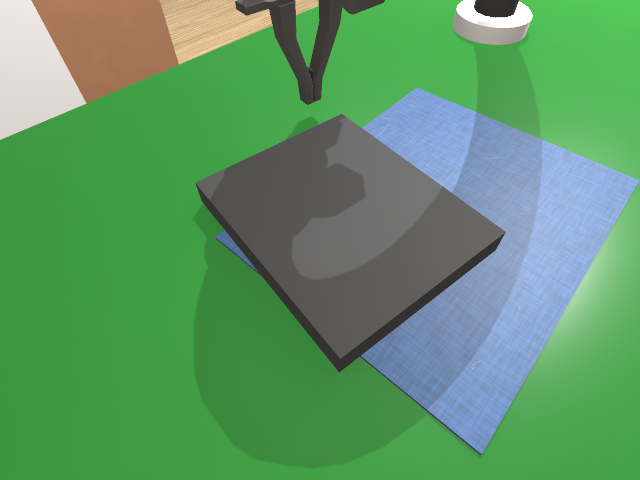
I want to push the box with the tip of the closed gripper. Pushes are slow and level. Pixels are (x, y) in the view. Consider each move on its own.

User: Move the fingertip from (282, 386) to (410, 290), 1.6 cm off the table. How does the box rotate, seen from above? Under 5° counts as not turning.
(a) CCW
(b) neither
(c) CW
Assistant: a

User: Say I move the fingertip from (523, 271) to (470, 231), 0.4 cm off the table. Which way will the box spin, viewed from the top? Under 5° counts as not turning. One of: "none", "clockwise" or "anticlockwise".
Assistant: anticlockwise

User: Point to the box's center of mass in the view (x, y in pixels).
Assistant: (340, 215)

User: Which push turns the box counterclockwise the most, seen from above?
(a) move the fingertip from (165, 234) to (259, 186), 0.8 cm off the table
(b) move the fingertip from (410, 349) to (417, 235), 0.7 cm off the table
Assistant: (b)

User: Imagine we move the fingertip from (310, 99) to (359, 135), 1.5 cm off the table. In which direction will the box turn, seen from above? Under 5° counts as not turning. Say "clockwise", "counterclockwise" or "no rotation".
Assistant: clockwise

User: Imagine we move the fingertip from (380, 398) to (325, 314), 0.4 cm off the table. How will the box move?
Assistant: It slides, and turns clockwise by about 10° (seen from above).
